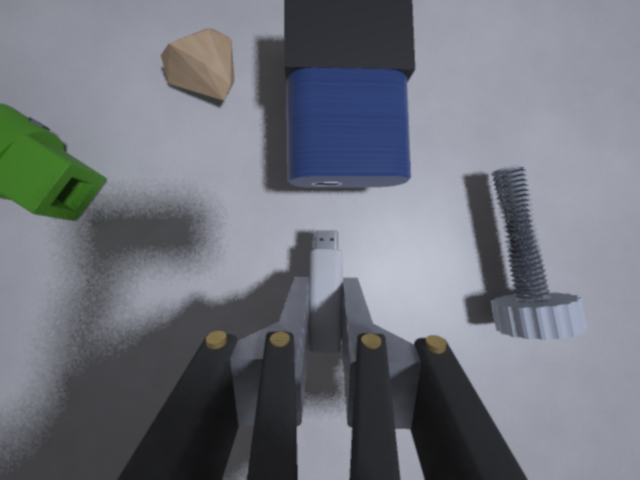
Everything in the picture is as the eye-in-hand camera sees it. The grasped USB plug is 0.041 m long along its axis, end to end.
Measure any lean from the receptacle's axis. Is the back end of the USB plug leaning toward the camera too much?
Yes
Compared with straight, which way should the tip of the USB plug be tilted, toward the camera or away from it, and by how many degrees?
Toward the camera, 4.9°
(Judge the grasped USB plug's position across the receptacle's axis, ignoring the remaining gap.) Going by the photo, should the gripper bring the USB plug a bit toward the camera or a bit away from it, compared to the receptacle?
A bit toward the camera, 4.5 mm.
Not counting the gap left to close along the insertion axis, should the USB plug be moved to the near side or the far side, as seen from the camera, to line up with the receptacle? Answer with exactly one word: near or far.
near
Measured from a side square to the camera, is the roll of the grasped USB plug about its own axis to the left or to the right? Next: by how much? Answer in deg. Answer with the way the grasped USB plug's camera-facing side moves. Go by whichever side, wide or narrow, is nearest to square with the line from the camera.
2.0 degrees left
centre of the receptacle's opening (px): (326, 183)
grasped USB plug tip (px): (326, 230)
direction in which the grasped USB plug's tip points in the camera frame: [0.02, -0.99, 0.16]
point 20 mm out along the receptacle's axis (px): (328, 241)
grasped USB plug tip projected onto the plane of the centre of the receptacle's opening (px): (326, 186)
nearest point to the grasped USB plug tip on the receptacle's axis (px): (327, 229)
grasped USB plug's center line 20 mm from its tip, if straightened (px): (328, 287)
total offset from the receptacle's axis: 4.5 mm
